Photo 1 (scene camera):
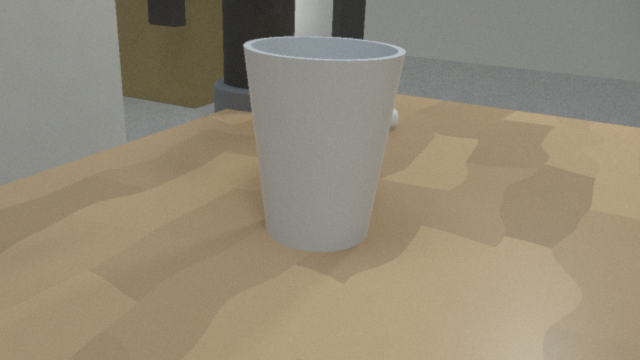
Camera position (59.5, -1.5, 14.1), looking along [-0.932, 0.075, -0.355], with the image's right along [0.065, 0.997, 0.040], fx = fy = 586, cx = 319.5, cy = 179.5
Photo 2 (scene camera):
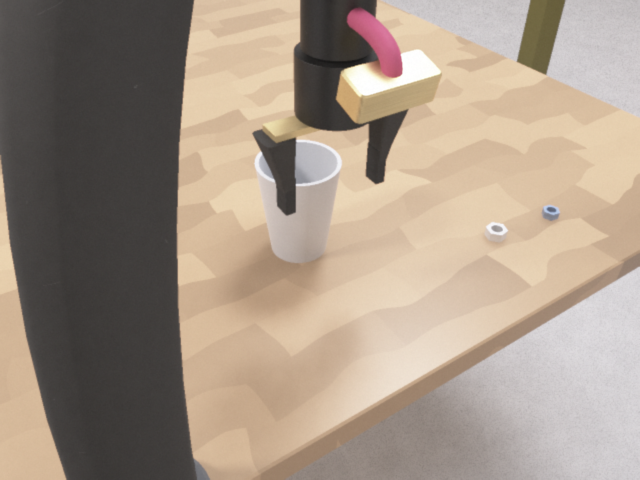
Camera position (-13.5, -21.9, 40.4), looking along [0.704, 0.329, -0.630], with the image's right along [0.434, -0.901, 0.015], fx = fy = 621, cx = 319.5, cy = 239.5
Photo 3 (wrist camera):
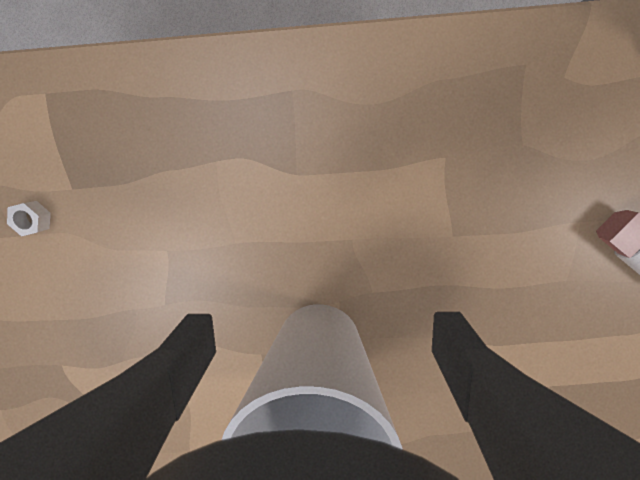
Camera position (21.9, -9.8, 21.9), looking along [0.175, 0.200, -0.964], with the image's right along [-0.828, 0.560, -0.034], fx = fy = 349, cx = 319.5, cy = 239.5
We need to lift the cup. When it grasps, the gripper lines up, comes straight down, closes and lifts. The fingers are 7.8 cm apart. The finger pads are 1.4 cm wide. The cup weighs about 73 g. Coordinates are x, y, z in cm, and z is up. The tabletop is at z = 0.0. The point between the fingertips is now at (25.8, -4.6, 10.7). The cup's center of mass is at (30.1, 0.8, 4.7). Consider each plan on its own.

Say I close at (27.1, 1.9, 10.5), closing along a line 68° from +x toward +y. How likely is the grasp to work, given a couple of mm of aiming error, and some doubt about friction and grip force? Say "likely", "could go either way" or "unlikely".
unlikely

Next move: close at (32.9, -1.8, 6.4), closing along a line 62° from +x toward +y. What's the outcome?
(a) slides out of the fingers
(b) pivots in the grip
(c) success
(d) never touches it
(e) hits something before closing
a

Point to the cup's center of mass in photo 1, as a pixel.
(320, 147)
